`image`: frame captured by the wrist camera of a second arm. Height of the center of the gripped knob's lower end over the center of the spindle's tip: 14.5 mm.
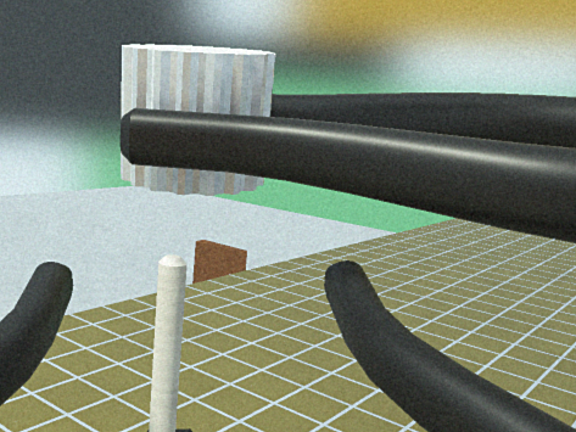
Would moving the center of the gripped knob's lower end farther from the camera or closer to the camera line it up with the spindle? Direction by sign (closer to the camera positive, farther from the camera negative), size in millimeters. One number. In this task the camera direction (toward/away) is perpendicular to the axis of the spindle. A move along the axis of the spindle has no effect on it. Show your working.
Lower end at (192, 177), spindle at (173, 256)
Gap along the axis ≈ 14.5 mm
Pushed straight on, it lands at (187, 249)
Its miss has a component of 8.7 px farther from the camera
Scale that way ≈ 1.21 px/mm
Offset = 8.7 / 1.21 = 7.2 mm
Answer: 7.2

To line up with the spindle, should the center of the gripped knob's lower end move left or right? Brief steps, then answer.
Lower end at (192, 177), spindle at (173, 256)
Gap along the axis ≈ 14.5 mm
Pushed straight on, it lands at (187, 249)
Its miss has a component of 13.3 px right
Scale that way ≈ 5.1 px/mm
Offset = 13.3 / 5.1 = 2.6 mm
Answer: left

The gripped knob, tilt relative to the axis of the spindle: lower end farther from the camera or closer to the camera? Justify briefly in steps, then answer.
If it were straight, the gripped knob would be seen about 83° from end-on
It's seen about 77° from end-on
Its upper end leans 83 - 77 = 6° closer to the camera, so its lower end points farther from the camera
Answer: farther

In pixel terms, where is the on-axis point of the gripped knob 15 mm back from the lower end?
(196, 98)

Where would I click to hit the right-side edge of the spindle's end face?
(181, 257)

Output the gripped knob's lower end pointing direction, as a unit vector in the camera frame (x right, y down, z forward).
[-0.05, 0.93, 0.36]

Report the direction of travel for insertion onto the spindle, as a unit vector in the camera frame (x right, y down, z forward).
[-0.07, 0.96, 0.26]

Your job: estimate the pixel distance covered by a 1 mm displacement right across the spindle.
5.3

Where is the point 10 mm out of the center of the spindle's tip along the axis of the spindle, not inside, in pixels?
(176, 204)

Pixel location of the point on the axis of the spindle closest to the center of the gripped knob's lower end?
(178, 181)

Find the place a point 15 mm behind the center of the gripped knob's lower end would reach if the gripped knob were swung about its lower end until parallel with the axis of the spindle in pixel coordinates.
(197, 98)

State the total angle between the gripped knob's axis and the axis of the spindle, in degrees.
6
